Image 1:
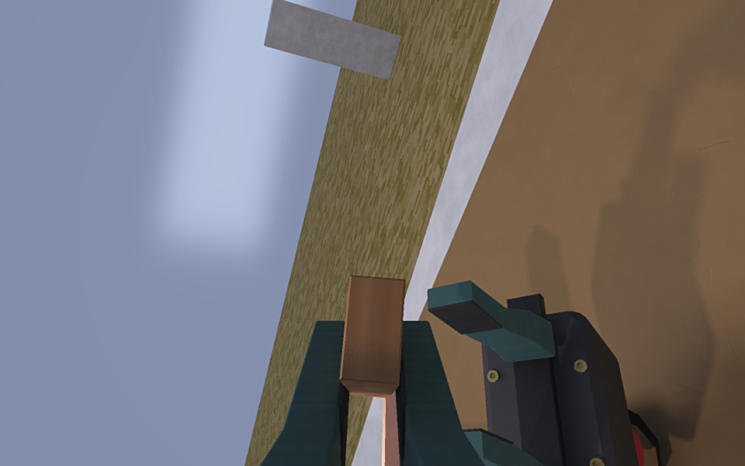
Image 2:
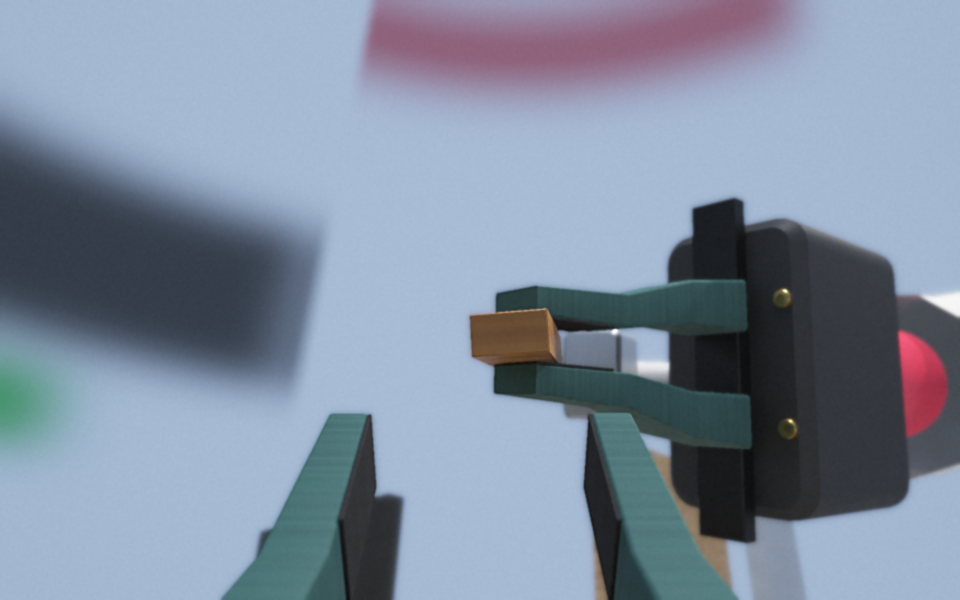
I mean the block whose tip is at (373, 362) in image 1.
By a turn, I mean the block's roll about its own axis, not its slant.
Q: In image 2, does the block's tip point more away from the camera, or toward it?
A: toward
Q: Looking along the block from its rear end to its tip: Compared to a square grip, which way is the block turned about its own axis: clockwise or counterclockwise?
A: clockwise
